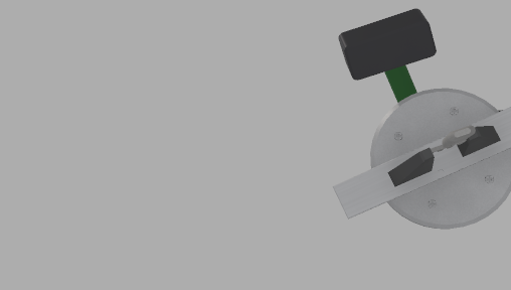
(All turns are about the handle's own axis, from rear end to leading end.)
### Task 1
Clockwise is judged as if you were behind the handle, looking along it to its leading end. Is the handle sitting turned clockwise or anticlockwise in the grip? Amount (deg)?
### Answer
anticlockwise, 5 deg
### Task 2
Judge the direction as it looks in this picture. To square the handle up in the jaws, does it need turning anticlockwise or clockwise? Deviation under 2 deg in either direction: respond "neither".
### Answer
anticlockwise
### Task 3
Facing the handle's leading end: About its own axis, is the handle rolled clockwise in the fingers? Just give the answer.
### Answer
yes
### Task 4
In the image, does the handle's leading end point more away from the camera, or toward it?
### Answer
toward
